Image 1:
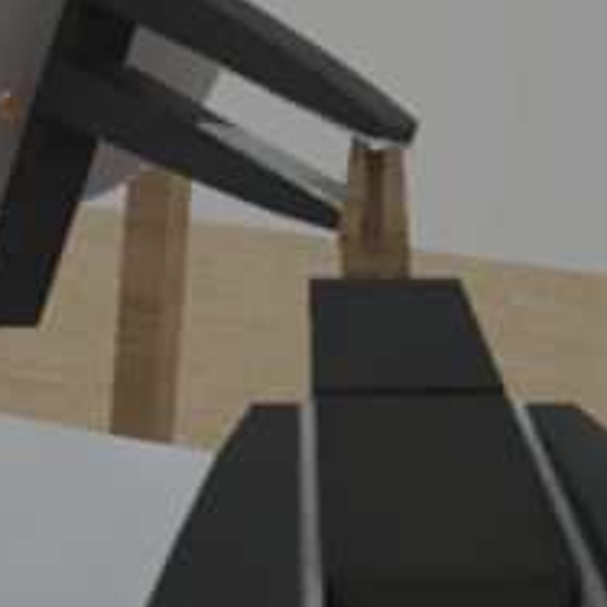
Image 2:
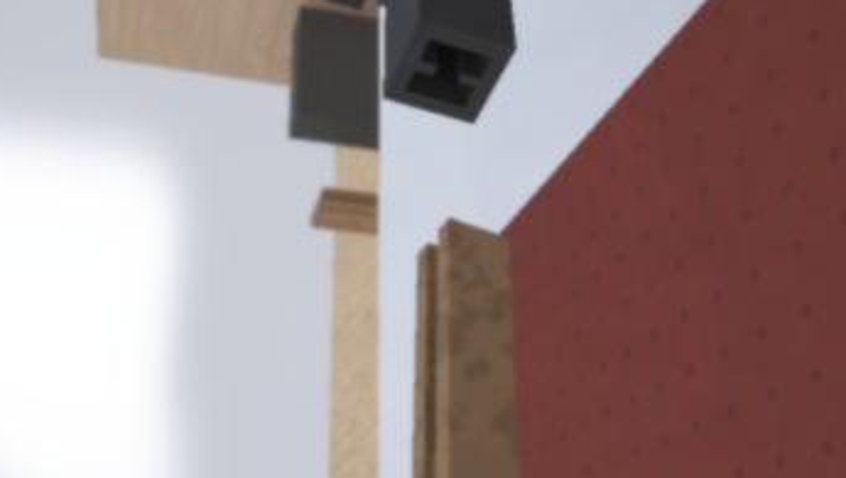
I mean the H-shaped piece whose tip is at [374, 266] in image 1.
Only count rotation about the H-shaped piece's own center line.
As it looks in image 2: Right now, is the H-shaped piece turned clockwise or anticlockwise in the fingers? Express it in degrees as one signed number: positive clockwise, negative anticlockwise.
+25.7
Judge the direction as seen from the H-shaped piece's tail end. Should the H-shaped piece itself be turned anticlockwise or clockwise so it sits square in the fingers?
anticlockwise
